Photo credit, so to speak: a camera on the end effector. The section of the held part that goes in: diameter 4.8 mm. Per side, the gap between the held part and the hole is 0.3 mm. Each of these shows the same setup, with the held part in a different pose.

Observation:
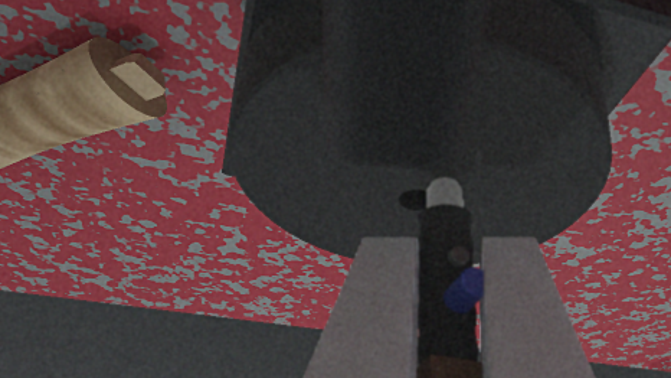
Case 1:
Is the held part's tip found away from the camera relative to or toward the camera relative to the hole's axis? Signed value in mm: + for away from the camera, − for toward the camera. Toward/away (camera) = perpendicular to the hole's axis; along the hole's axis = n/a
-6.4
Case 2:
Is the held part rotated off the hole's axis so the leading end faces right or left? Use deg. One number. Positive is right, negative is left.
-1.1
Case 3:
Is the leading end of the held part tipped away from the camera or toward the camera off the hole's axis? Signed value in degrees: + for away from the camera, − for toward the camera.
+0.2
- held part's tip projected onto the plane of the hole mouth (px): x=444, y=174

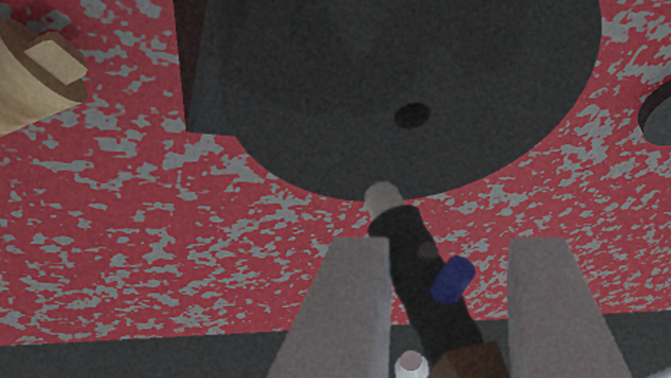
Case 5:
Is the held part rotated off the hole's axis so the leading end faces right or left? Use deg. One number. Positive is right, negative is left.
-10.3
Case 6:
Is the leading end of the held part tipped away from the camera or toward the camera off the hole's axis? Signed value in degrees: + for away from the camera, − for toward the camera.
-3.0
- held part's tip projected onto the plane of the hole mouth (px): x=363, y=127

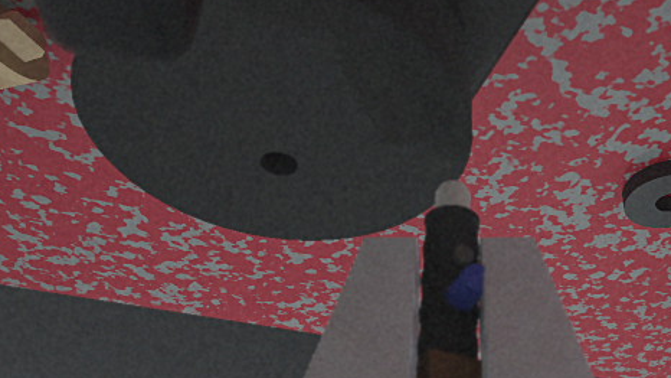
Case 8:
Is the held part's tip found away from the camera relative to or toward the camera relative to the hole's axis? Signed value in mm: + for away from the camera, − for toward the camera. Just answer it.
-4.4
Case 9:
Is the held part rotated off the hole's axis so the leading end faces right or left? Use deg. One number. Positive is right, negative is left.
+2.0
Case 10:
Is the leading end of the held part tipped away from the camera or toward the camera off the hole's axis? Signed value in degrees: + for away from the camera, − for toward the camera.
+2.1
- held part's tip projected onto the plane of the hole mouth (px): x=453, y=159

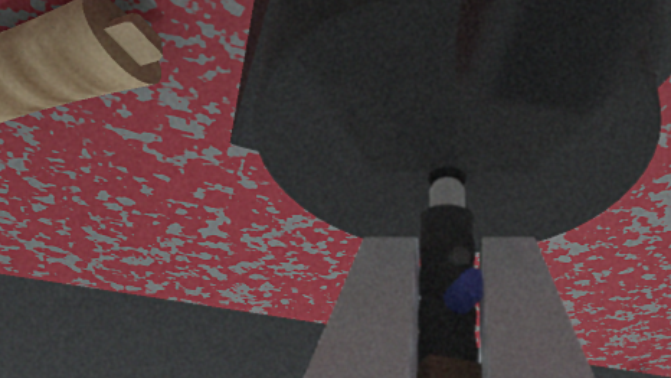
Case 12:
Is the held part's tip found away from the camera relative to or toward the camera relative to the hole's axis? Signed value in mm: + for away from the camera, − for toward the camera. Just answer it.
0.0
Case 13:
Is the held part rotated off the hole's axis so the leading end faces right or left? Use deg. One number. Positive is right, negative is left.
0.0
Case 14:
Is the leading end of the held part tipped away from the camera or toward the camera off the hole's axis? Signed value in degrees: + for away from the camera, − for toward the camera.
0.0
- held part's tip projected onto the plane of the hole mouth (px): x=447, y=178

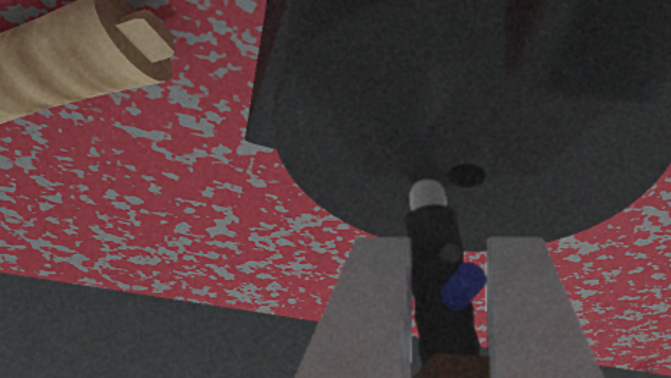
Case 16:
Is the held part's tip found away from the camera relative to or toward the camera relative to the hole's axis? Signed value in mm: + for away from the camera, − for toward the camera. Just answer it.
+1.6
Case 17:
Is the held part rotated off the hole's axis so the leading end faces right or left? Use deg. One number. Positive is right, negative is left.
-7.5
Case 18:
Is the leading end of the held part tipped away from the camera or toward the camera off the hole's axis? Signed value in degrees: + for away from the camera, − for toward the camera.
+1.7
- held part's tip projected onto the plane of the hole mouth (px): x=426, y=182
